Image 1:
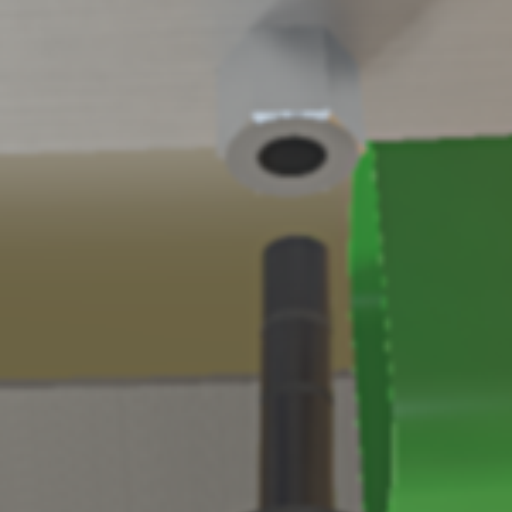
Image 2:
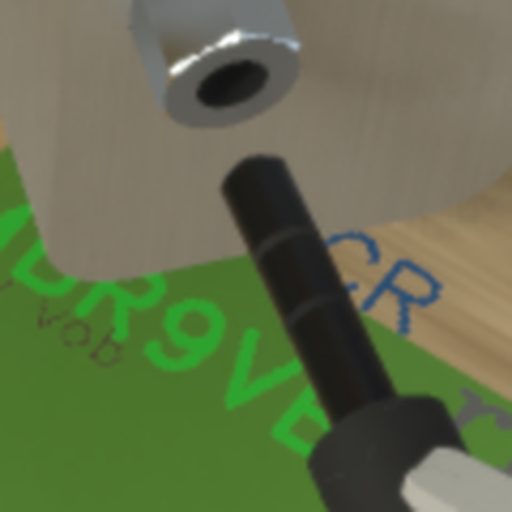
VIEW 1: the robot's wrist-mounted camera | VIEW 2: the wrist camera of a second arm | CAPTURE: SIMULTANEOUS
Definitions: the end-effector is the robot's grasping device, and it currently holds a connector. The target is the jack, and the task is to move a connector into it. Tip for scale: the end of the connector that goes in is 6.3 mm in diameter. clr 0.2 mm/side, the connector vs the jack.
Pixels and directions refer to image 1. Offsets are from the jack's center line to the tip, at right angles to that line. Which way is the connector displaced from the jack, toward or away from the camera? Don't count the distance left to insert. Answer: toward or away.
away
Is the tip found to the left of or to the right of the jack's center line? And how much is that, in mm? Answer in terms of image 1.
left, 0.1 mm
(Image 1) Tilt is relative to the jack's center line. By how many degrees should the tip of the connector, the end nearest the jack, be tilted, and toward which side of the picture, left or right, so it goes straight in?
2° to the left
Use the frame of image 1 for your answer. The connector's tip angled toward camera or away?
away
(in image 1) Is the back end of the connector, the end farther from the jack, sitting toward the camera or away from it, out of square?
Toward the camera
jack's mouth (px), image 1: (292, 156)
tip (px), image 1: (296, 248)
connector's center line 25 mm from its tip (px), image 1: (296, 488)
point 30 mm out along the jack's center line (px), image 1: (306, 440)
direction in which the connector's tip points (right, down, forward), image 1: [0.02, -0.68, 0.73]
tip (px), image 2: (249, 170)
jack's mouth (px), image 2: (232, 84)
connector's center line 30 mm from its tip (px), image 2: (378, 440)
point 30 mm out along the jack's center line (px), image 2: (336, 357)
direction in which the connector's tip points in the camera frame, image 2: [-0.30, -0.81, 0.51]
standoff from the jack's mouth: 9.5 mm
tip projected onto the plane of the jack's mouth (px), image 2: (218, 86)
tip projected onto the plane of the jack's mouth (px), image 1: (292, 165)
